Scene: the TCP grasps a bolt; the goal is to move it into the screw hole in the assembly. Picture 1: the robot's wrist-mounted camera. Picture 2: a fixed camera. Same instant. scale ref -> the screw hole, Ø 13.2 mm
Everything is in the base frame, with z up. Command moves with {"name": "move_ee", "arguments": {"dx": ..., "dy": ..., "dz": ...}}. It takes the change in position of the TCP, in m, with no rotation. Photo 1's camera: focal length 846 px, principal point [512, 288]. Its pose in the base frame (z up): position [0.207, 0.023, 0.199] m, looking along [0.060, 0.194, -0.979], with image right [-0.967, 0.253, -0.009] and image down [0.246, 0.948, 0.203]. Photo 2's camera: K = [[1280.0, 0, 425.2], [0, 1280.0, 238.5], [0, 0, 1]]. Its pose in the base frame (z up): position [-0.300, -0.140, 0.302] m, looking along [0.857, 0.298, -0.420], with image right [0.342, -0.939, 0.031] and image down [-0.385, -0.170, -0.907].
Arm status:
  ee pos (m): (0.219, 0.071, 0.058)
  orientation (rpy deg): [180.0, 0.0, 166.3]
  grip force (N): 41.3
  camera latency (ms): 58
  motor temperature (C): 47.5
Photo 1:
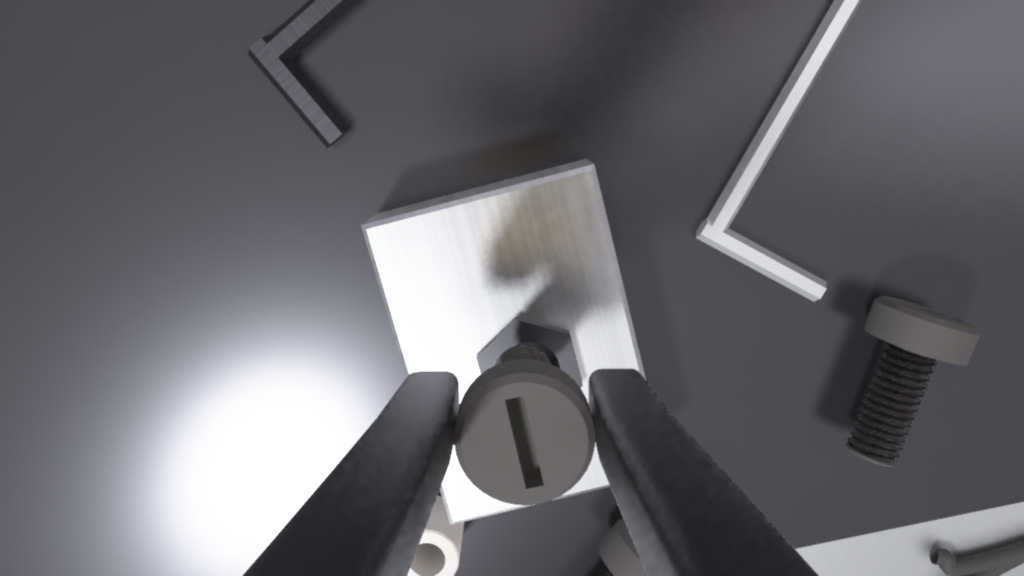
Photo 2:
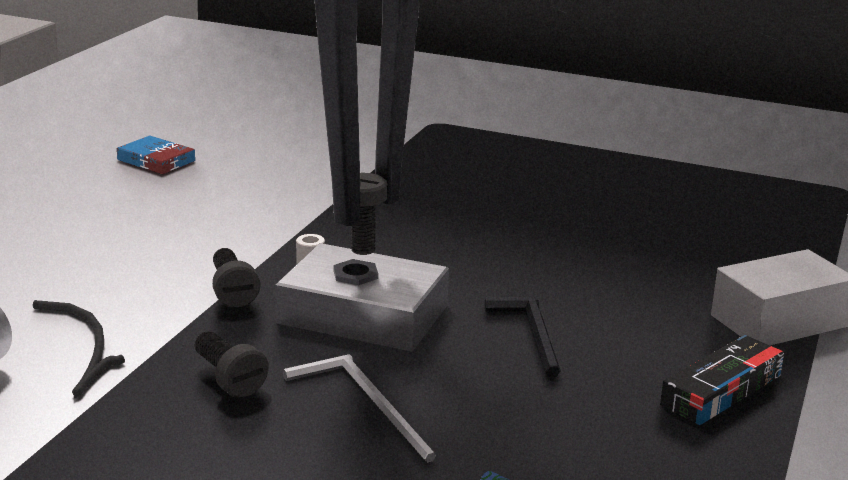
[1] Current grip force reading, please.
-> 41.3 N

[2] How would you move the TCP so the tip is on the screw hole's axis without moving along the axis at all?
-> {"name": "move_ee", "arguments": {"dx": -0.001, "dy": 0.004, "dz": 0.000}}
